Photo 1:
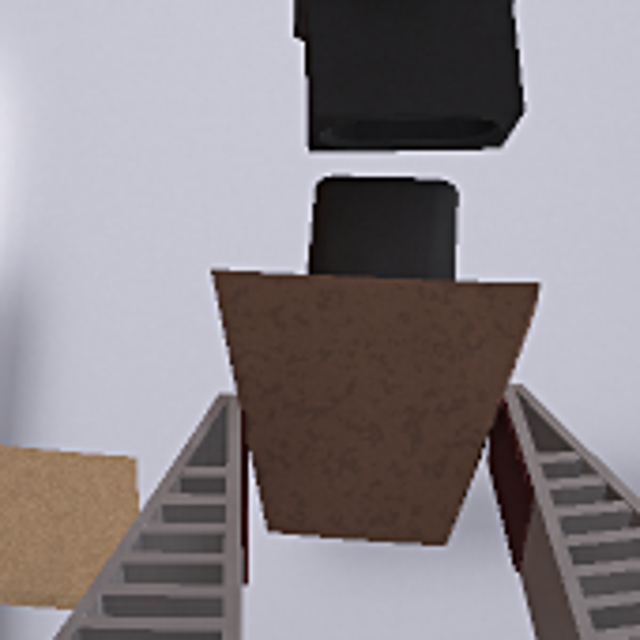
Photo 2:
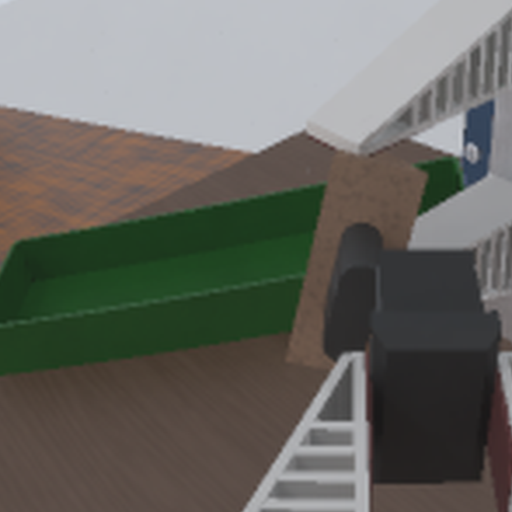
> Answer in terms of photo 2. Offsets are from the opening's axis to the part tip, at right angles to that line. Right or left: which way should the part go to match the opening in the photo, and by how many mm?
Right, 10.7 mm

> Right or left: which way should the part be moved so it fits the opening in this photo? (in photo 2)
right

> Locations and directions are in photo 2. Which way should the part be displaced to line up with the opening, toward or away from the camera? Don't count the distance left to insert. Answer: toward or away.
toward

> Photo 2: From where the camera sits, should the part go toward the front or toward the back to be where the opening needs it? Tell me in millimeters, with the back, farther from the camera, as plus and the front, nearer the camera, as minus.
-1.6 mm

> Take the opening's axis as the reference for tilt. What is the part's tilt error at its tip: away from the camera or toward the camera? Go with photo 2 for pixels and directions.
The tip is off by 7° toward the camera.
